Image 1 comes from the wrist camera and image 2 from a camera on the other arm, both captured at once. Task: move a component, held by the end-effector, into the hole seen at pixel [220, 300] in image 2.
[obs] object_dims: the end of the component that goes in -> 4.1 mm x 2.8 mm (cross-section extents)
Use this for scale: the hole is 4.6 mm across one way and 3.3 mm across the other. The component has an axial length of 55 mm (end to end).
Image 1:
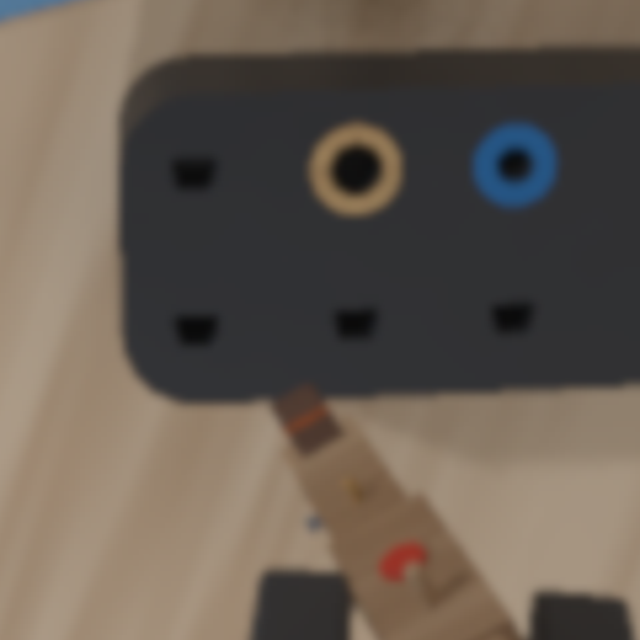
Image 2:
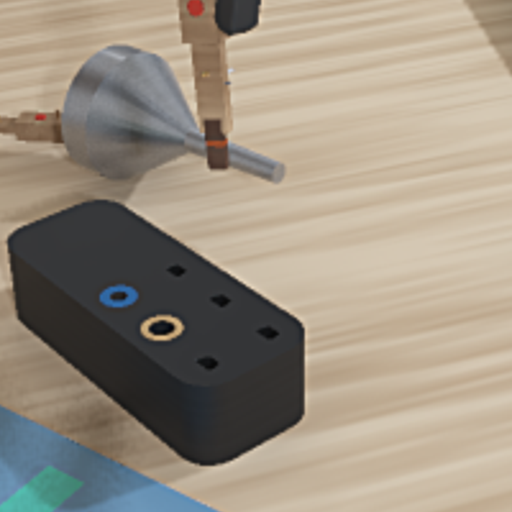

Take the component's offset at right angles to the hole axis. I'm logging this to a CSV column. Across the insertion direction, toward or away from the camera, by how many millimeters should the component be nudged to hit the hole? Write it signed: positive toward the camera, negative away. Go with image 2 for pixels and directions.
-11.6

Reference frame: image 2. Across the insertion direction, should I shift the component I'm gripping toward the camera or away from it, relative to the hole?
I should shift it away from the camera.

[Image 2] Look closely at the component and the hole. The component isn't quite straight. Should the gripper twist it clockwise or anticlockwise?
clockwise

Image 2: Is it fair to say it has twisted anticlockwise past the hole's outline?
Yes

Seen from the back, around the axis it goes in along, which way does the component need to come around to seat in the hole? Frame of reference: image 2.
Clockwise

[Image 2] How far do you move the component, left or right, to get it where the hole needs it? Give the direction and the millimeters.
0.8 mm left

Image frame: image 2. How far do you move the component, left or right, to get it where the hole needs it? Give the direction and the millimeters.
0.8 mm left

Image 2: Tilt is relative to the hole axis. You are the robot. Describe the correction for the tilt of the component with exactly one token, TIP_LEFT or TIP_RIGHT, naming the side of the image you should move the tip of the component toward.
TIP_LEFT

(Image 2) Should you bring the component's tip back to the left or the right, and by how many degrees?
The left, 3°

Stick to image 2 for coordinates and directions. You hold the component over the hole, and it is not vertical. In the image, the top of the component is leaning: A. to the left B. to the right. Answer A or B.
A

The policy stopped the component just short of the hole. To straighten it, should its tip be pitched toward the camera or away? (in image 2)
Its tip should be pitched away from the camera.

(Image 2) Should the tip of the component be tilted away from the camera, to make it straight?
Yes
